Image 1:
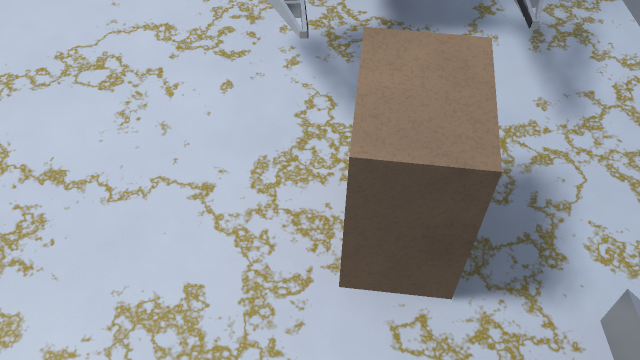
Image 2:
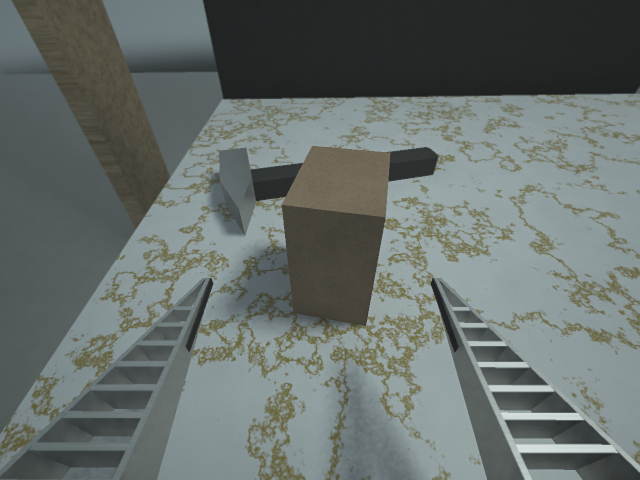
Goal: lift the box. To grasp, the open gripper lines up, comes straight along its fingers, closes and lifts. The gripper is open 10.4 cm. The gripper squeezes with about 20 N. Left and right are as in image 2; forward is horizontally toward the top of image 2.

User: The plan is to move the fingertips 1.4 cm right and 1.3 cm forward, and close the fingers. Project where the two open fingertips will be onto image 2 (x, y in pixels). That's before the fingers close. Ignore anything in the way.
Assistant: [246, 261] and [452, 261]

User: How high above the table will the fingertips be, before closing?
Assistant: 7.4 cm

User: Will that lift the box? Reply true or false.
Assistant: false
